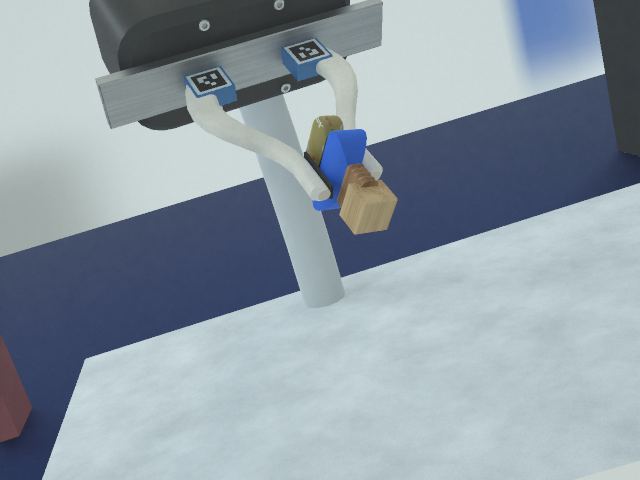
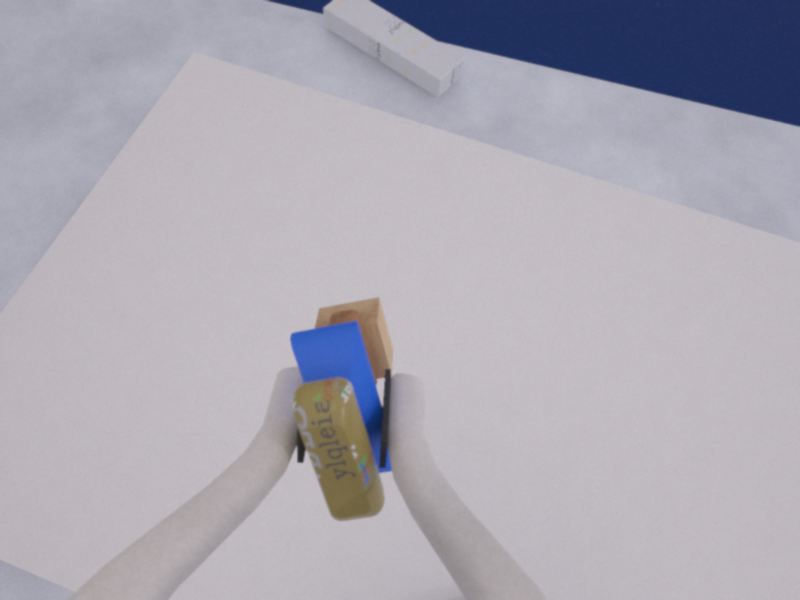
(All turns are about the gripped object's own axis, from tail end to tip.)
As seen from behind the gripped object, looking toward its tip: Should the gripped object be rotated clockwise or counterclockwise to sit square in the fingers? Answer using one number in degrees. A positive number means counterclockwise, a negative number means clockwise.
-16
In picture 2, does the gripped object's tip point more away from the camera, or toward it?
away
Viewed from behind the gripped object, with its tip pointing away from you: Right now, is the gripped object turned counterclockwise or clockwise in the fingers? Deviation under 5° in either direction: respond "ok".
counterclockwise
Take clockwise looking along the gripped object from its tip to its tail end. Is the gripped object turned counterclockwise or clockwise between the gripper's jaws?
clockwise
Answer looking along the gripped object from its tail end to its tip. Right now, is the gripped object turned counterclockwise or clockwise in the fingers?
counterclockwise
